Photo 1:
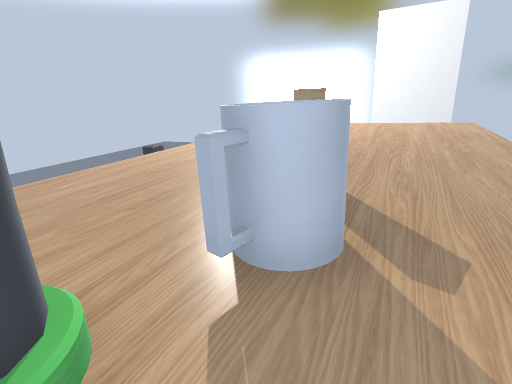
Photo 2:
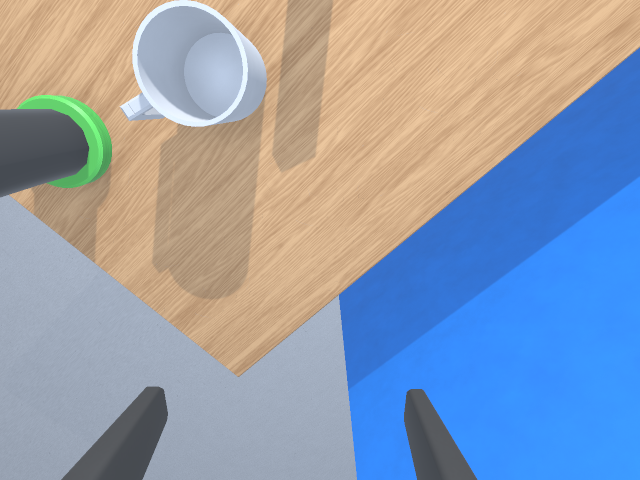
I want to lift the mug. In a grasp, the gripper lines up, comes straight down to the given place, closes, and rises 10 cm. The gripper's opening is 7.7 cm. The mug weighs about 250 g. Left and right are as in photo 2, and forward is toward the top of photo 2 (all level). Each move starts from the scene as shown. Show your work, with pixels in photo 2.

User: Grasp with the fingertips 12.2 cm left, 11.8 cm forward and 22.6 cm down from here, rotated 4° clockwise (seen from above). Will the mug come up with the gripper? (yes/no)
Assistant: Open fingertips: (104, 65) and (202, 73)
Their height above the table: 7.1 cm
Way in: clear.
The fingers overlap it by 2.8 cm from their tips.
Width at the pads: 0.5 cm
Once gripped, the pads press on it about 10° from head-on.
Weight: about 250 g
Center of mass: (206, 77), 3.4 cm horizontally from the middle of where it's gripped
The pads can hold that.
Answer: yes

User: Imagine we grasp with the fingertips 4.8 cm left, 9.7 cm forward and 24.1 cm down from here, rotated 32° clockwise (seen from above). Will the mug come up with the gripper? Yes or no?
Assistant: Open fingertips: (211, 70) and (289, 123)
Their height above the table: 5.6 cm
Way in: clear.
The fingers overlap it by 4.3 cm from their tips.
Width at the pads: 0.5 cm
Once gripped, the pads press on it about 5° from head-on.
Weight: about 250 g
Center of mass: (206, 77), 4.3 cm horizontally from the middle of where it's gripped
The pads can hold that.
Answer: Yes

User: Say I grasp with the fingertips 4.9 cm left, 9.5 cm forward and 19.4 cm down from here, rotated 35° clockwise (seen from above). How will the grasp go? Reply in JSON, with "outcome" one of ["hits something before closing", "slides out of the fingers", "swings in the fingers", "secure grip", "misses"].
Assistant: Open fingertips: (191, 65) and (282, 130)
Their height above the table: 10.3 cm
Way in: clear.
Between the pads: nothing. They close 0.4 cm short of it.
Answer: {"outcome": "misses"}

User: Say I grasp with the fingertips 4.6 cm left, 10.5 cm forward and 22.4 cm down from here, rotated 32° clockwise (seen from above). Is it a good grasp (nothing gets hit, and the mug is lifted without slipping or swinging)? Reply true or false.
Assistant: Open fingertips: (206, 57) and (290, 114)
Their height above the table: 7.3 cm
Way in: clear.
The fingers overlap it by 2.6 cm from their tips.
Width at the pads: 0.9 cm
Once gripped, the pads press on it about 10° from head-on.
Weight: about 250 g
Center of mass: (206, 77), 4.4 cm horizontally from the middle of where it's gripped
The pads can hold that.
Answer: true
